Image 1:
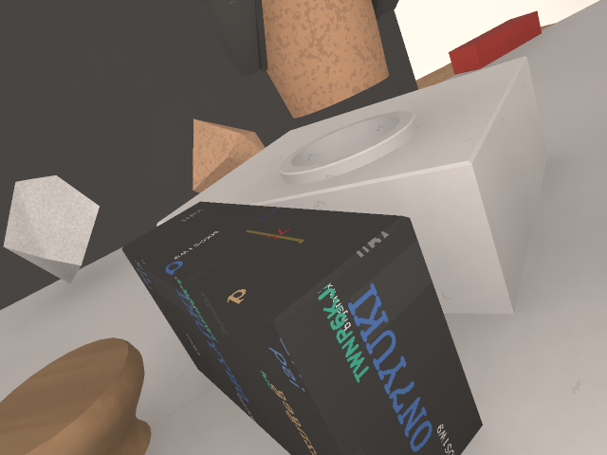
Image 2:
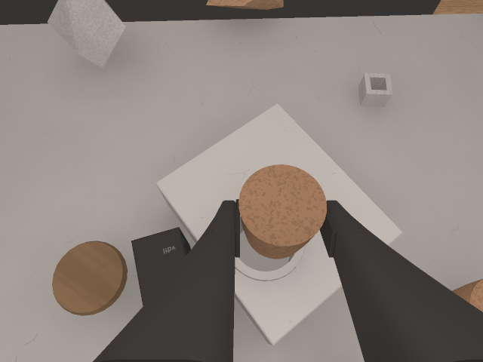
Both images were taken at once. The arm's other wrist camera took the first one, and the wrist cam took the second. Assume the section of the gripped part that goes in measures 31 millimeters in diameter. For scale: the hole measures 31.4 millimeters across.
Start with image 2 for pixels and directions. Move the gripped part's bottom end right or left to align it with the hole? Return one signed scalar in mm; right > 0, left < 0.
-3.5
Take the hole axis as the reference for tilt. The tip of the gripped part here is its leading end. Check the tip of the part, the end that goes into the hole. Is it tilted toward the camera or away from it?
Toward the camera
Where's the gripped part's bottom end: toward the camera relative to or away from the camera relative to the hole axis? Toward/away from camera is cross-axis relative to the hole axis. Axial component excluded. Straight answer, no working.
away
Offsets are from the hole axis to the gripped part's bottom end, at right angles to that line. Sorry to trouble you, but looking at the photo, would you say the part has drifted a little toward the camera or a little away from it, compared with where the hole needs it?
away
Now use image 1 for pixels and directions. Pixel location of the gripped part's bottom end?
(339, 96)
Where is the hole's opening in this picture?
(343, 140)
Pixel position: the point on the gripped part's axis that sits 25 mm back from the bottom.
(302, 1)
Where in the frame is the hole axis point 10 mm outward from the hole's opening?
(330, 105)
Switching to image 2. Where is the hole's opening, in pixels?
(264, 238)
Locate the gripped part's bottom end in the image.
(275, 228)
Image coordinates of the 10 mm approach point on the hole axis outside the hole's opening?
(266, 232)
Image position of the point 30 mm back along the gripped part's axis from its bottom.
(282, 203)
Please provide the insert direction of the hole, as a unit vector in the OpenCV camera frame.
[0.00, 0.40, 0.92]
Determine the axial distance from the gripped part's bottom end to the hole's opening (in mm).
10.8 mm
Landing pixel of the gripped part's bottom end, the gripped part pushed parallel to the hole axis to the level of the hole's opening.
(273, 234)
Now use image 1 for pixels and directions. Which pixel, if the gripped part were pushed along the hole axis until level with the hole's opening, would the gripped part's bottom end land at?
(353, 133)
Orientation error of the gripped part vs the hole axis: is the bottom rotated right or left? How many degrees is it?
right, 1°
